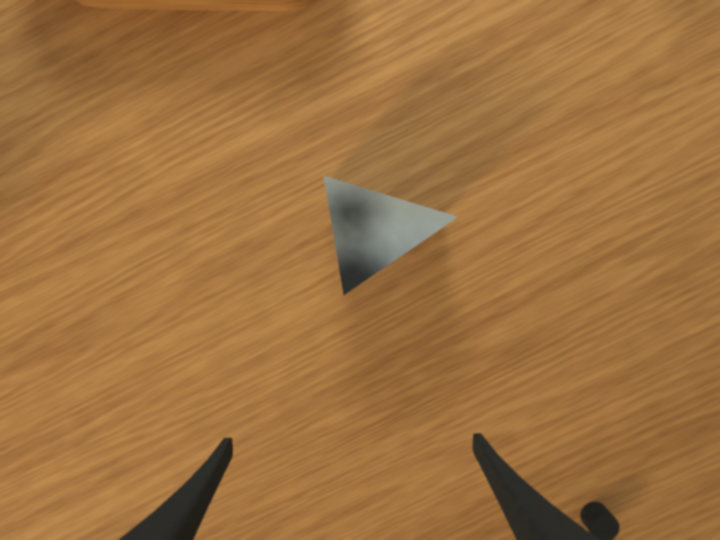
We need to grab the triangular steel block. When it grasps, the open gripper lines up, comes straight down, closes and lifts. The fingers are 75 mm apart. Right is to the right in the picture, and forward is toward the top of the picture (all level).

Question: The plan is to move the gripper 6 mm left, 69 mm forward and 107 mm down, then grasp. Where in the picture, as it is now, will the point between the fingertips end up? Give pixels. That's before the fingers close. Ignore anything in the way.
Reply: [339, 217]

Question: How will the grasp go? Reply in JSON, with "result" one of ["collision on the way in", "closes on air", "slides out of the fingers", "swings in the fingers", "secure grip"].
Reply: {"result": "collision on the way in"}
